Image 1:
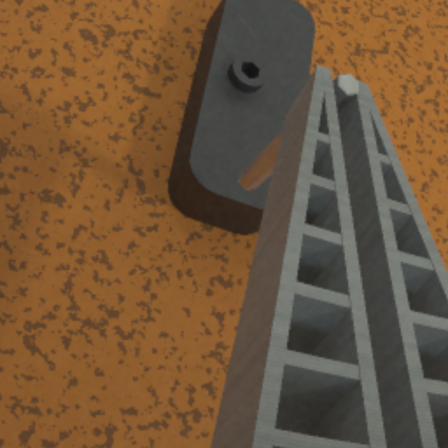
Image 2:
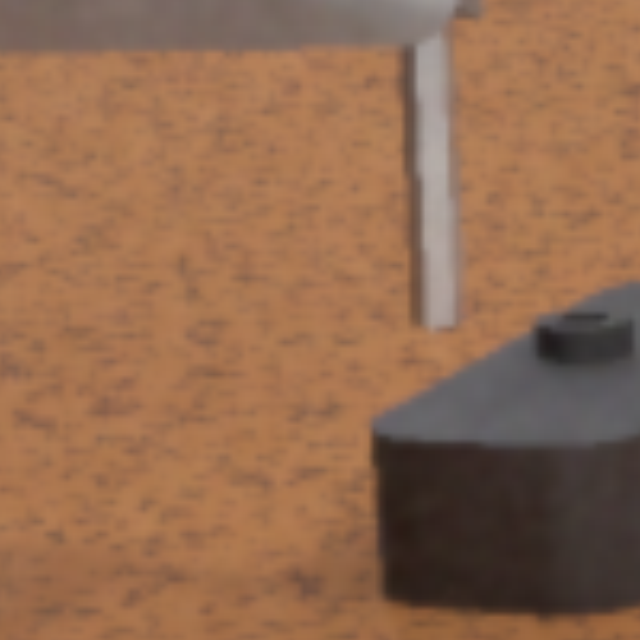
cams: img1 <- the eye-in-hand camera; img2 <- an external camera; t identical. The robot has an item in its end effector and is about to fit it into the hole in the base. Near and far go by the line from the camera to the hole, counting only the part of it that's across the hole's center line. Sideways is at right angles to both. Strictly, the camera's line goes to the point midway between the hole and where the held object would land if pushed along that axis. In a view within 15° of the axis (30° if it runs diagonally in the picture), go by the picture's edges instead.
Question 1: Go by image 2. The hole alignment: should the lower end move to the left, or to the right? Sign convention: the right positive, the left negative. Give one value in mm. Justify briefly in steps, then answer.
Lower end at [438, 325], hole at [583, 318]
Gap along the axis ≈ 8.8 mm
Pushed straight in, it lands at [443, 407]
Its miss has a component of 144.1 px to the left
Scale that way ≈ 9.04 px/mm
Offset = 144.1 / 9.04 = 15.9 mm
Answer: 15.9

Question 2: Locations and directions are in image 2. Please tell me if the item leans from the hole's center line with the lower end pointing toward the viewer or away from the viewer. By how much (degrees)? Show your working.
If it were straight, the item would be seen about 78° from end-on
It's seen about 77° from end-on
Its back end leans 78 - 77 = 1° toward the viewer, so its lower end points away from the viewer
Answer: Away, 1°

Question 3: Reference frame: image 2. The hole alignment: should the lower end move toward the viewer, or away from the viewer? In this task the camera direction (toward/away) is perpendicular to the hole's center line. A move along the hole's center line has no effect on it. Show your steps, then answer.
Image 2: lower end at [438, 325], hole at [583, 318]
Image 1: lower end at [247, 181], hole at [250, 69]
Let g be the gap along the axis, d the offset away from image 2's camera, and s the offset to the right in image 2
s ≈ -15.9 mm
In image 2 it looks 0.1 mm out along the axis: 0.98 g + 0.21 d = 0.1
In image 1 it looks 17.0 mm across the axis (right is positive): -0.71 d + 0.7 s = 17.0
Solving: g = 8.6 mm, d = -39.6 mm
Answer: Away
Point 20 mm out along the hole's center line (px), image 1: [280, 32]
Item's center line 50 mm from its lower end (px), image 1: [349, 83]
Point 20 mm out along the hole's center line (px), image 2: [573, 145]
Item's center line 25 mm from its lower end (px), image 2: [429, 91]
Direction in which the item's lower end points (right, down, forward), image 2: [0.03, 0.95, 0.31]
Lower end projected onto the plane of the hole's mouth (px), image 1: [233, 194]
